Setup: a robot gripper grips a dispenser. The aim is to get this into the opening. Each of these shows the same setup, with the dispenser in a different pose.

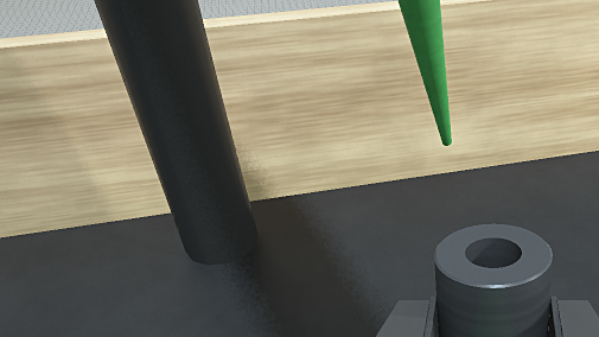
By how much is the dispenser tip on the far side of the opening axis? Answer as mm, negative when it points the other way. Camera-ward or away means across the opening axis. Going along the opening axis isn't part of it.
3.0
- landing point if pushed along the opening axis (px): [451, 245]
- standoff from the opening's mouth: 21.7 mm

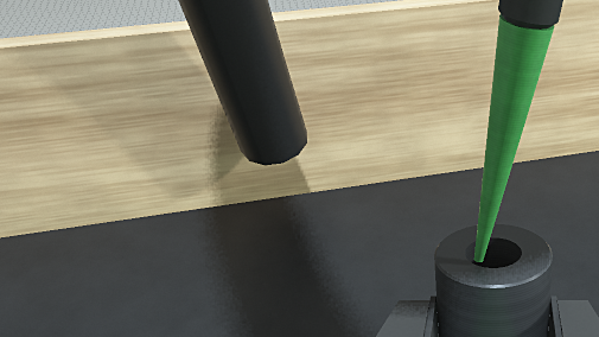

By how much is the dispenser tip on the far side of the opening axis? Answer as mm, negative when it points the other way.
-3.9
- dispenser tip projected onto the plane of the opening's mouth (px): [478, 263]
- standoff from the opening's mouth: 0.9 mm

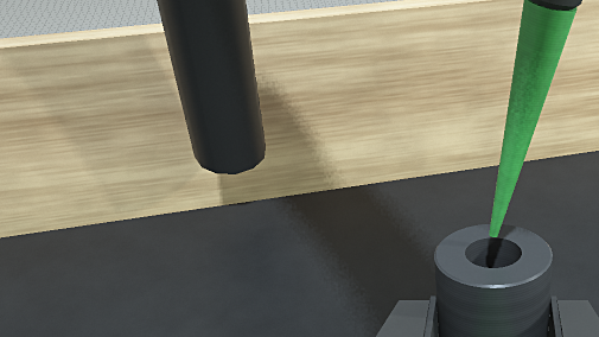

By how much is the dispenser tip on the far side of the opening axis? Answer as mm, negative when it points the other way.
2.2
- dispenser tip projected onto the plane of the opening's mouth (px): [493, 246]
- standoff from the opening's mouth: 2.7 mm

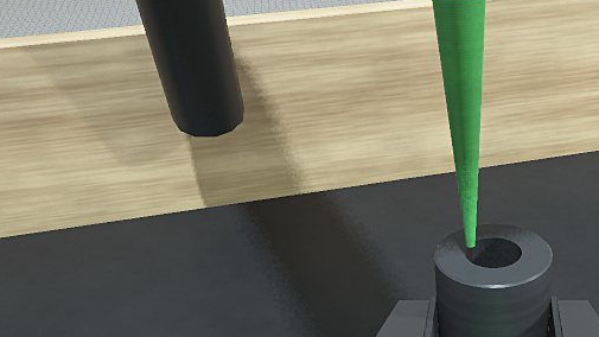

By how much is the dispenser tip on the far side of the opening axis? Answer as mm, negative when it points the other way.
-2.1
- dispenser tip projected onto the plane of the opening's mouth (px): [470, 258]
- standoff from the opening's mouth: 3.0 mm

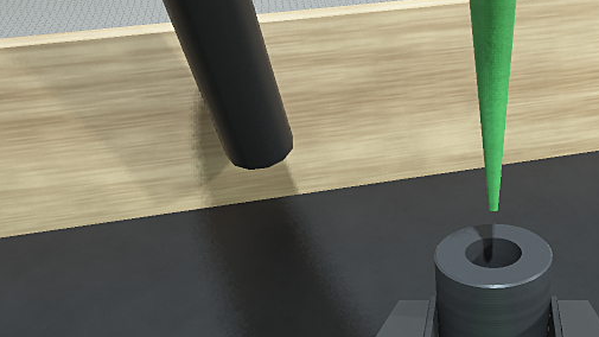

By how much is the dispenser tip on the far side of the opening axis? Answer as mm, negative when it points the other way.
0.0
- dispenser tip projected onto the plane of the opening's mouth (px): [493, 252]
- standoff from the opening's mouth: 9.5 mm

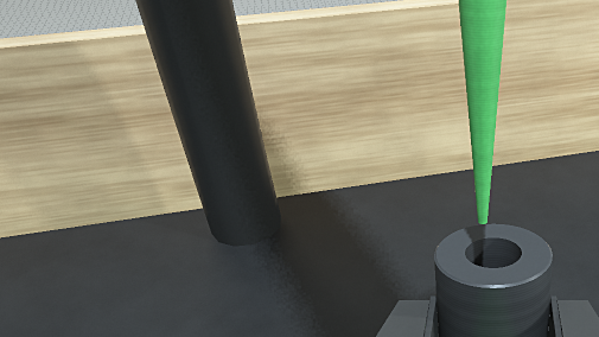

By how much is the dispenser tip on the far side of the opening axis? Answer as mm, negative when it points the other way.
-1.0
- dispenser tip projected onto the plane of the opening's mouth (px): [483, 255]
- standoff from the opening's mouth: 7.4 mm
